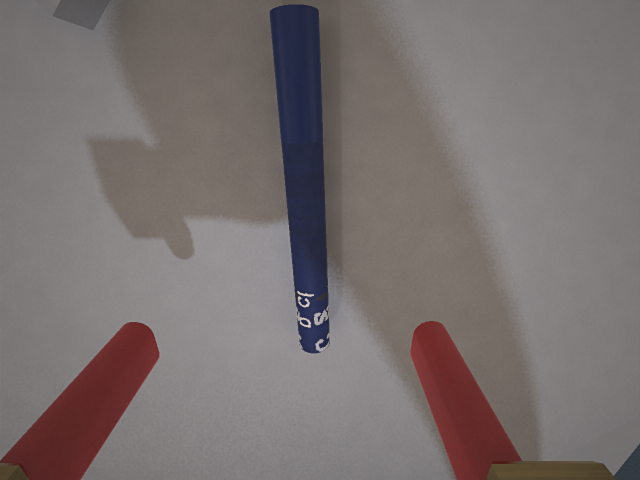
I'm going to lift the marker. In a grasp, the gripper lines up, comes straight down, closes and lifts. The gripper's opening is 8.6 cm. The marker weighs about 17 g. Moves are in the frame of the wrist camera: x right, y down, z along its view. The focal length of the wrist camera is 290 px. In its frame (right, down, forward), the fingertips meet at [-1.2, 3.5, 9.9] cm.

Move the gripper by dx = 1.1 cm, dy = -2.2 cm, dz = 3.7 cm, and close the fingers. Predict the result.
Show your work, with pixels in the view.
Open fingertips: [225, 266] and [409, 265]
Their height above the table: 0.7 cm
Way in: clear.
The fingers overlap it by 1.0 cm from their tips.
Width at the pads: 1.6 cm
Once gripped, the pads press on it head-on.
Weight: about 17 g
Center of mass: [306, 214], 2.6 cm horizontally from the middle of where it's gripped
The pads can hold that.
Answer: It's held firmly, and lifts cleanly.
